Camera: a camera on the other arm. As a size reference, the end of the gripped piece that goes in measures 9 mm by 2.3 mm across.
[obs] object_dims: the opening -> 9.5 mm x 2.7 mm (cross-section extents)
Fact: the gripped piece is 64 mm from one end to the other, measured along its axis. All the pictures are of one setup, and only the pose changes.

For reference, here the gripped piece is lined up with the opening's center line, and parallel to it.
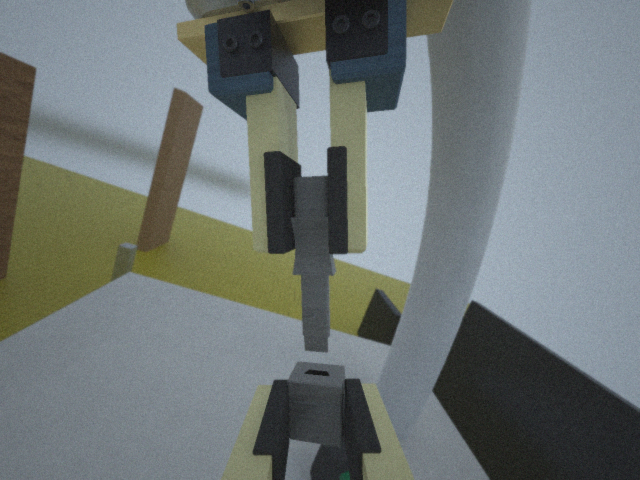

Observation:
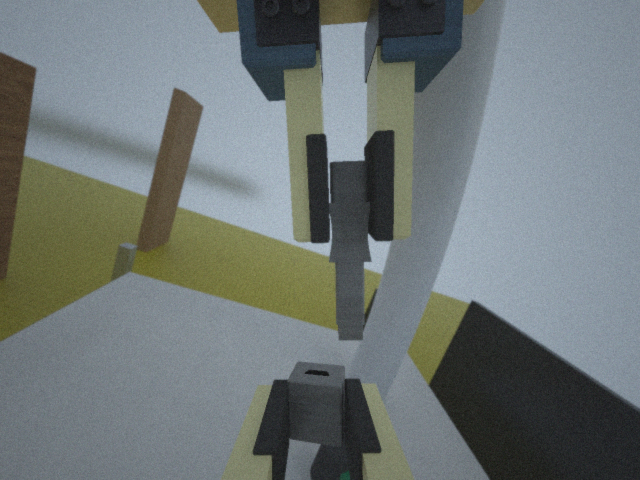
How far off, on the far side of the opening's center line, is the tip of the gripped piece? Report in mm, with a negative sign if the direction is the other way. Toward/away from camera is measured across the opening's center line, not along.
-0.4
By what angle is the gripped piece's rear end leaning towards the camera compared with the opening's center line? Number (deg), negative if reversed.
0.0

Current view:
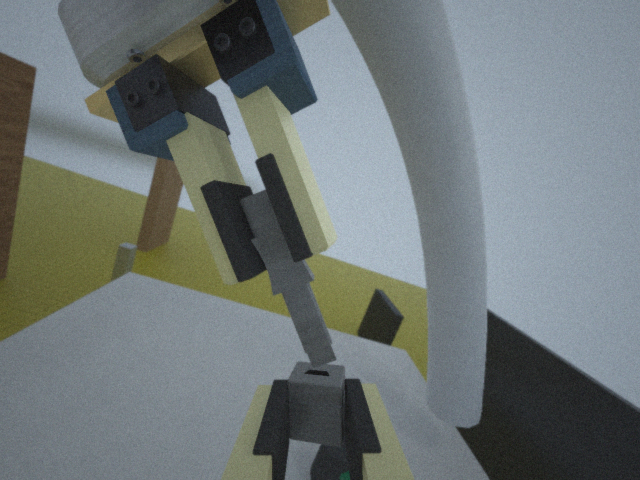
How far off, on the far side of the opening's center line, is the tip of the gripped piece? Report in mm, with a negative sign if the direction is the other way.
-5.4
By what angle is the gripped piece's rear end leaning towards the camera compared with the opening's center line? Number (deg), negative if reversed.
-3.1

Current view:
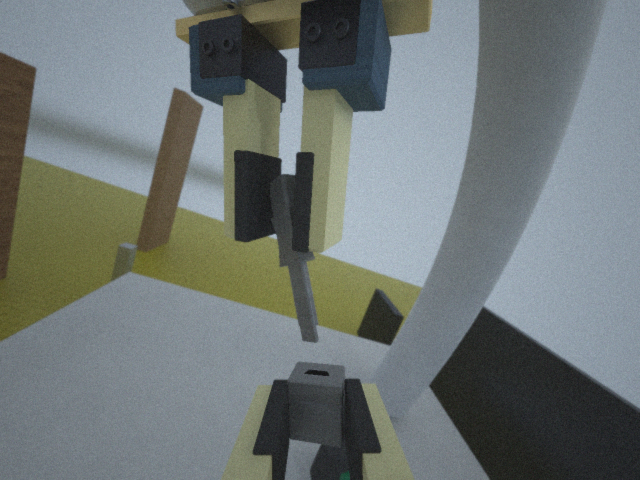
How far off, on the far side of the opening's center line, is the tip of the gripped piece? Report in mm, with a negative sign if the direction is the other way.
0.2
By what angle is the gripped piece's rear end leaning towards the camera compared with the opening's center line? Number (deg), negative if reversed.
-13.2

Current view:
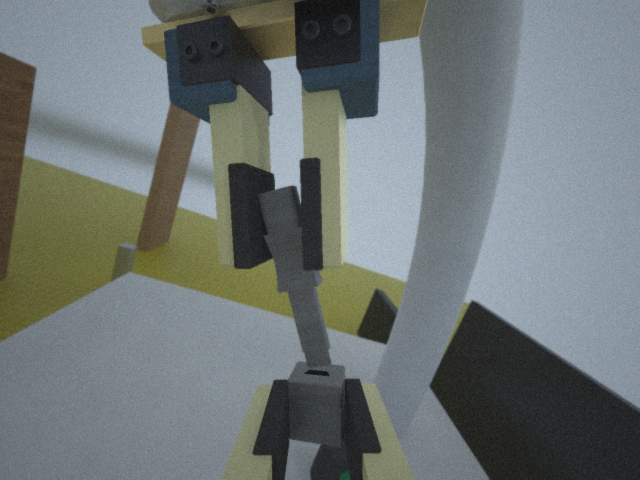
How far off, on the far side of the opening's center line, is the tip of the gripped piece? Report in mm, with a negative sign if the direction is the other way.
-4.2
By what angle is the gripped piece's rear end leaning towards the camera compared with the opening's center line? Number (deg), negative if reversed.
-0.6

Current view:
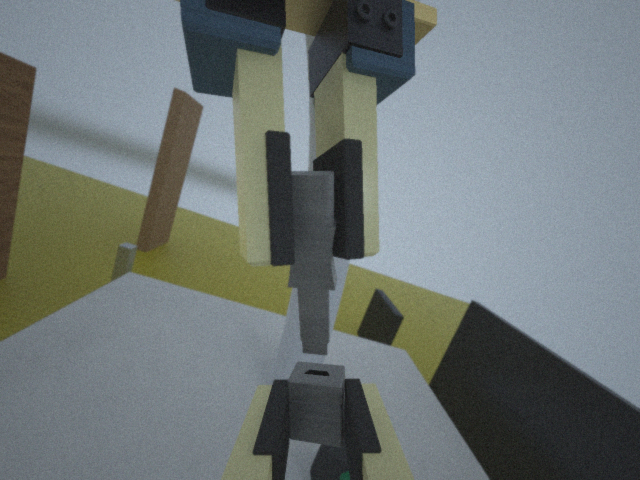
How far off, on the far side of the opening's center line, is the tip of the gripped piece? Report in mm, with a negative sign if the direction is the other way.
-3.2
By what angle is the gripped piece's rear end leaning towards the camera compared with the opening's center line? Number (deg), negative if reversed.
17.6
